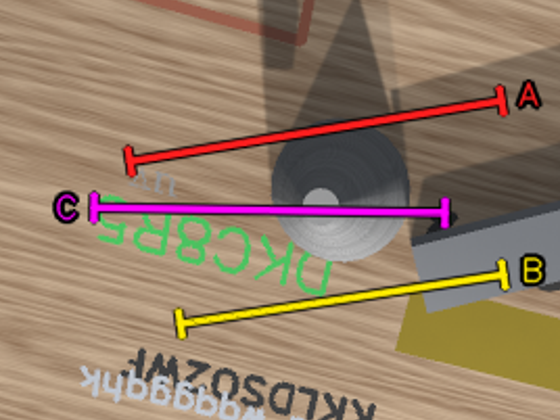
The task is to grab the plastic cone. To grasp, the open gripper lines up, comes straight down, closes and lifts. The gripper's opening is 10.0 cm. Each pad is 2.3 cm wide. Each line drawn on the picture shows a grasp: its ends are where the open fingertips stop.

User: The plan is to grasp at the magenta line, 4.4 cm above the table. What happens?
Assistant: It's held firmly, and lifts cleanly.
